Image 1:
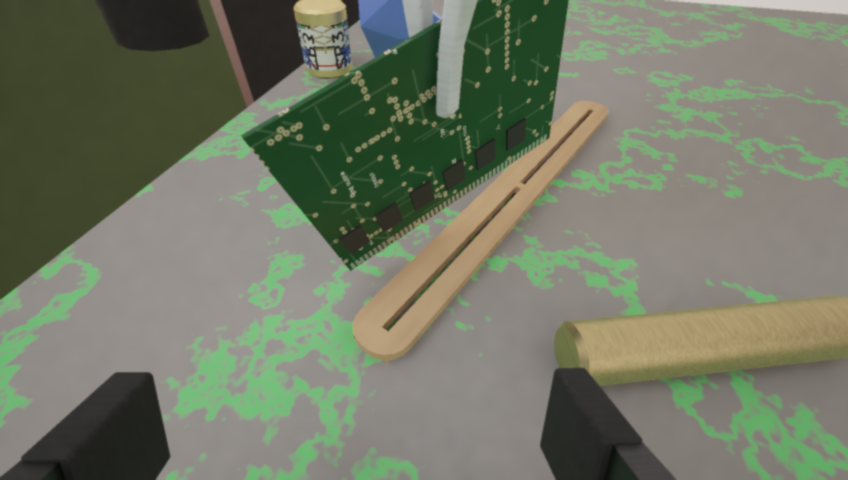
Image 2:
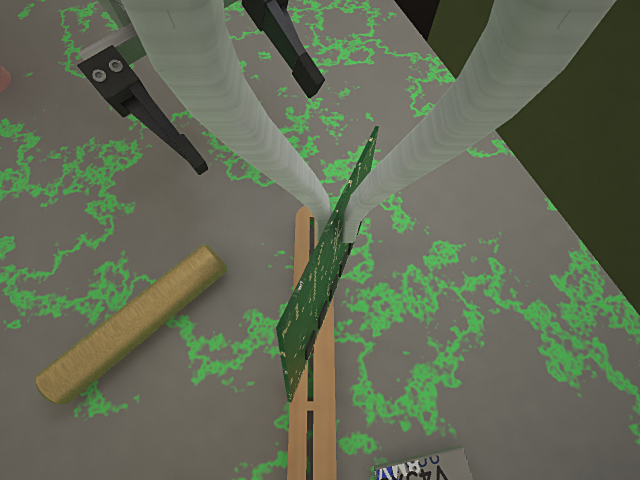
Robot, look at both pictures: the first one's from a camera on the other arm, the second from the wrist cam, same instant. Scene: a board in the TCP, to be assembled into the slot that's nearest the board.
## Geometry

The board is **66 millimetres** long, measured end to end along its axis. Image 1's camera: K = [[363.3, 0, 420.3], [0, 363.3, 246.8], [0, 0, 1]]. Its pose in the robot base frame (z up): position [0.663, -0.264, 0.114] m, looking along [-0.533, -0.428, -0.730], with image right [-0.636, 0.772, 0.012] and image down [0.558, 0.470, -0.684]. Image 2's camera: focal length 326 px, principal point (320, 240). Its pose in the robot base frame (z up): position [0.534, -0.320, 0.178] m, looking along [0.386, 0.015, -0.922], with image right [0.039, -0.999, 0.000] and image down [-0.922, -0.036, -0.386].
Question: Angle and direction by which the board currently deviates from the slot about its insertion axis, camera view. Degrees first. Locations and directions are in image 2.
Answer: 21° clockwise
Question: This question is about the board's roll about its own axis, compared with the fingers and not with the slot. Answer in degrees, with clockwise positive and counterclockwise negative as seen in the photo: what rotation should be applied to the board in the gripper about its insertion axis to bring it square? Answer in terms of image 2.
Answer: -20°
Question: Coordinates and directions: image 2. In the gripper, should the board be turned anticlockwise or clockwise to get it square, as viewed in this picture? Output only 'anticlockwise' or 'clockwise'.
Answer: anticlockwise
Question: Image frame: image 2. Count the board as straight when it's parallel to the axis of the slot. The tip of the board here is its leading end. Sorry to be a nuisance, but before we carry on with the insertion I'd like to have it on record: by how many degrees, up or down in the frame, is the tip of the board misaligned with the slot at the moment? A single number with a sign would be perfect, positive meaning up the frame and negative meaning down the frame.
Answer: -17°
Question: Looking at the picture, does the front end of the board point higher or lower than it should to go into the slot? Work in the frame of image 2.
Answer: lower
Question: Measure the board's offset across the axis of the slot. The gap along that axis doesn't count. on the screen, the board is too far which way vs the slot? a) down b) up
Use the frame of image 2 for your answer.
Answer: a
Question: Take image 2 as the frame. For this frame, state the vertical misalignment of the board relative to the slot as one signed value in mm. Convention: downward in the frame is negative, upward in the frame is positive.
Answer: -4.3 mm
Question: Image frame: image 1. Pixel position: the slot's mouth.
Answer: (463, 245)
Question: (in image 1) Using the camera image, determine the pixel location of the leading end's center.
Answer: (453, 200)
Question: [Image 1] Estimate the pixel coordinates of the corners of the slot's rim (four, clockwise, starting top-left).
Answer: (514, 187), (520, 189), (390, 329), (384, 324)
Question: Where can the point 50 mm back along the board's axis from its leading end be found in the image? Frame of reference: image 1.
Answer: (432, 91)
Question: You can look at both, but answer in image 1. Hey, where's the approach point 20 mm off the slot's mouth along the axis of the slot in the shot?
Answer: (469, 208)
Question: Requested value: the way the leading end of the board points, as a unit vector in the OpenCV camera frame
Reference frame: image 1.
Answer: [0.19, 0.50, 0.85]
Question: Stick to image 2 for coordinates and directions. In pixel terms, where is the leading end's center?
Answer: (330, 300)
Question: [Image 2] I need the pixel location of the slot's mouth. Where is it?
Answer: (311, 299)
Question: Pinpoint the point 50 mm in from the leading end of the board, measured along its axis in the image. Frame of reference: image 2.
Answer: (337, 232)
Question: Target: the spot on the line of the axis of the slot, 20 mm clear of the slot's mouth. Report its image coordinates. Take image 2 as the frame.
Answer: (310, 289)
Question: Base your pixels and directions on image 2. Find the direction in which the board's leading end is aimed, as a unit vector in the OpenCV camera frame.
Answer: [-0.03, 0.64, 0.77]
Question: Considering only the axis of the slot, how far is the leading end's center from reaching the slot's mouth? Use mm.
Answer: 15.9 mm
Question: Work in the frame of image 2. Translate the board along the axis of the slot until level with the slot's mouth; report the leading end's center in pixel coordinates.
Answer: (329, 307)
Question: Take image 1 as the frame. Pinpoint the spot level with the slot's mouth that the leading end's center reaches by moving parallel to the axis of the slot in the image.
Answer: (450, 229)
